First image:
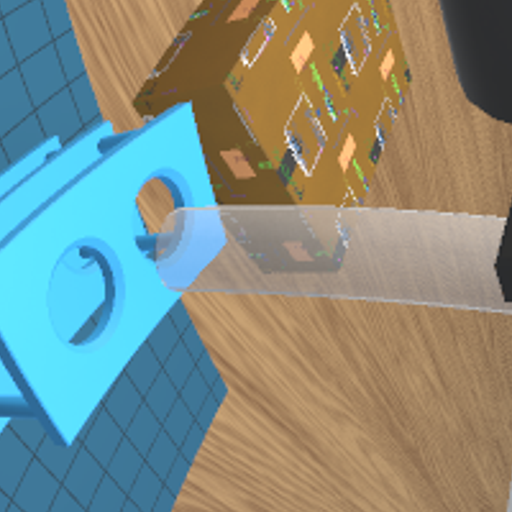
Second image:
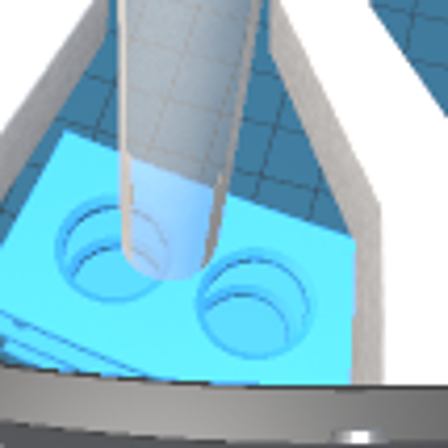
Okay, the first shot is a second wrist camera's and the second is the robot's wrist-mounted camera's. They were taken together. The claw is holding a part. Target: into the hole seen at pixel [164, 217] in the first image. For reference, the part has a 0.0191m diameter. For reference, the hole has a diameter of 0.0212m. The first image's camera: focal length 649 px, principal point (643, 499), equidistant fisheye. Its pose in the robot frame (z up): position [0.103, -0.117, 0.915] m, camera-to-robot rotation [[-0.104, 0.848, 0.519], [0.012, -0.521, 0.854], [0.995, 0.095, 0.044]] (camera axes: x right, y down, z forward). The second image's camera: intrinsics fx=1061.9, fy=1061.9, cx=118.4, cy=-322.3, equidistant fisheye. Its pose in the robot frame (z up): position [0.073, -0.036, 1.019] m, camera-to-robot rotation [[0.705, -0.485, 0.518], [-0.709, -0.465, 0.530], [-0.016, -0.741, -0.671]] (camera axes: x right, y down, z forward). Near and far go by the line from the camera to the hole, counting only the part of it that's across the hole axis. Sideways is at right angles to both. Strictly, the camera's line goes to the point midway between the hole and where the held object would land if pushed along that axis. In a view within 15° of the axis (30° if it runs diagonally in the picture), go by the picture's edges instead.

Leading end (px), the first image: (176, 249)
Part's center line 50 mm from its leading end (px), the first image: (371, 254)
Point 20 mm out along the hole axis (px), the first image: (227, 211)
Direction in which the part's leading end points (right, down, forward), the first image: [-0.99, -0.12, -0.12]
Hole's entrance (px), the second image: (114, 248)
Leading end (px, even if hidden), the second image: (169, 239)
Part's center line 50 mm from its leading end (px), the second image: (179, 123)
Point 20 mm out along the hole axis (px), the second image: (112, 218)
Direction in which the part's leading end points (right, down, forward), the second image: [0.01, 0.79, 0.61]
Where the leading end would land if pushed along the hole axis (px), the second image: (167, 254)
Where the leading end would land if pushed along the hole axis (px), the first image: (144, 252)

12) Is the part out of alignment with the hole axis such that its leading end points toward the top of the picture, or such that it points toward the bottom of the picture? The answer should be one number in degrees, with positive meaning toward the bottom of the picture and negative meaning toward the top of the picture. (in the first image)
-3

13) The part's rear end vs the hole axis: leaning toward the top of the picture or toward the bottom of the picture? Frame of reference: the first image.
Down

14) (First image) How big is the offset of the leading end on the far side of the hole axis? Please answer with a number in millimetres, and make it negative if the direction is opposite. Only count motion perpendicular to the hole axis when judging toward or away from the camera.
-7.8

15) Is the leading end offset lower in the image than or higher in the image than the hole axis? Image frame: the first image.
Lower

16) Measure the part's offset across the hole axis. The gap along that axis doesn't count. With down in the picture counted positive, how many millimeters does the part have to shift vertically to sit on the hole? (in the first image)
-7.8 mm

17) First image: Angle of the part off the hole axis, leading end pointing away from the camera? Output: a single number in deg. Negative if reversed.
-3

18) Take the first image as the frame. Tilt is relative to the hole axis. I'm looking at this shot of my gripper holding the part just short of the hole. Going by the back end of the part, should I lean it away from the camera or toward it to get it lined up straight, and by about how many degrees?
Toward the camera, 3°

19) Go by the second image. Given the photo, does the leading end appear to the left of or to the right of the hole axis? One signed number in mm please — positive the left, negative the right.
-11.0
